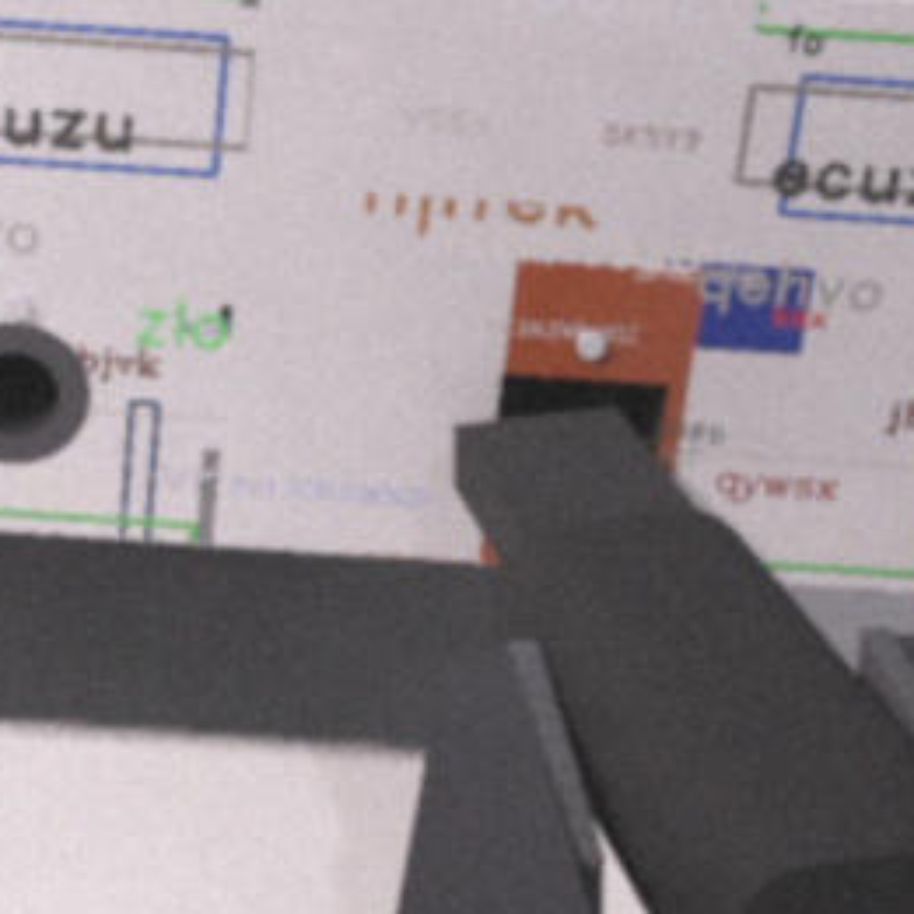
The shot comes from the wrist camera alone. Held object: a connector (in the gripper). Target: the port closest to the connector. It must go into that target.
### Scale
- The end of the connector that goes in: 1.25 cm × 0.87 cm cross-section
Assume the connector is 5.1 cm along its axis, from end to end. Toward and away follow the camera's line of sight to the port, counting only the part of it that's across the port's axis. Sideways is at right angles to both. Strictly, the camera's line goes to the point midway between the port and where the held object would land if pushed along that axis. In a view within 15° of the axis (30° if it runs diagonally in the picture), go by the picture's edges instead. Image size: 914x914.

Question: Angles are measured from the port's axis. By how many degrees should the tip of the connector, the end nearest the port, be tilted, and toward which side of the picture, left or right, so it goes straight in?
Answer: 8° to the right
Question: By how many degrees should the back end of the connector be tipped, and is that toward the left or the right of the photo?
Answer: 8°, toward the left.
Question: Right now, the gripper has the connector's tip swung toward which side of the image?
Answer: Left
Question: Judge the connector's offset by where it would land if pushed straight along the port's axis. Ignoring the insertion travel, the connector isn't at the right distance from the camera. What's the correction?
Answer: Bring it closer to the camera.
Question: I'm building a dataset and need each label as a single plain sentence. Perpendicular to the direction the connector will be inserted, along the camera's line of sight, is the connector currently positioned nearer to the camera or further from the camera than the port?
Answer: It is positioned further from the camera.
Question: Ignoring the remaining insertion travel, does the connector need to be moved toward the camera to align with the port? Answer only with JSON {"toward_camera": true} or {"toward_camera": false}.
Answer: {"toward_camera": true}
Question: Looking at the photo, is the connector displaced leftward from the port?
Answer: Yes
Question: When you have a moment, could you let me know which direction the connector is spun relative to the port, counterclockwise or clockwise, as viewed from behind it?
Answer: Counterclockwise
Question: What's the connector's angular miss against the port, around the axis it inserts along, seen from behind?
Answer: 7 degrees counterclockwise
